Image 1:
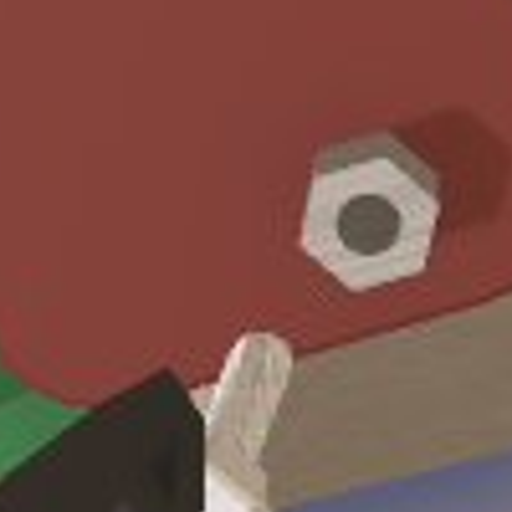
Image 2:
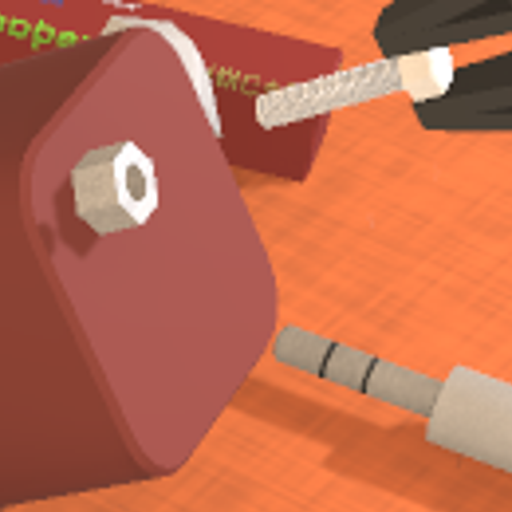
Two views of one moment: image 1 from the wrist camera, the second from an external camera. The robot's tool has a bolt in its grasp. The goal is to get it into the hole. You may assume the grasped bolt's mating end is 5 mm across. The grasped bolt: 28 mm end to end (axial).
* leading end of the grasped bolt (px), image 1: (262, 359)
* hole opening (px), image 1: (369, 224)
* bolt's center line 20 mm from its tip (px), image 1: (215, 472)
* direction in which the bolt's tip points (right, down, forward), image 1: [0.10, -0.45, 0.89]
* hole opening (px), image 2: (135, 182)
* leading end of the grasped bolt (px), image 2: (262, 112)
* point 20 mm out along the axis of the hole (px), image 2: (253, 152)
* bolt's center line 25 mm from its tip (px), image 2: (424, 65)
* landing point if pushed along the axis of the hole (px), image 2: (154, 141)
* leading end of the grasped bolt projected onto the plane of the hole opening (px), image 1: (276, 275)
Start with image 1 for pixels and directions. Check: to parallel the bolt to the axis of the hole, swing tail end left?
no
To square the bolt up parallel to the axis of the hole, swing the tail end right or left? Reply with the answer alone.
right
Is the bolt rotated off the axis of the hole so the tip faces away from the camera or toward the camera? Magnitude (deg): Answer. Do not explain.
toward, 1.5°
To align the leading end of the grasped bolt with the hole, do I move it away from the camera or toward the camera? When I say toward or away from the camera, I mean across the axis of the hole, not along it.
toward
